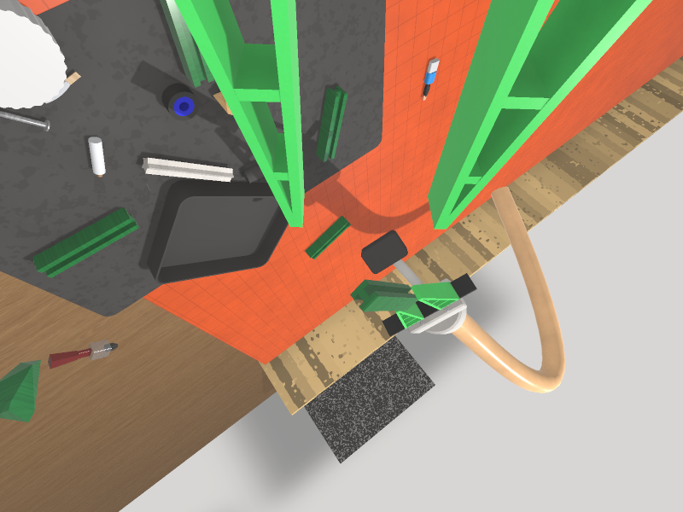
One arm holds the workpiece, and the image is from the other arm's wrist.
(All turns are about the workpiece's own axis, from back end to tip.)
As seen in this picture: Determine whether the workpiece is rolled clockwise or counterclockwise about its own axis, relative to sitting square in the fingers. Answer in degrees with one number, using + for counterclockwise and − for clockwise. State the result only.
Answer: 12
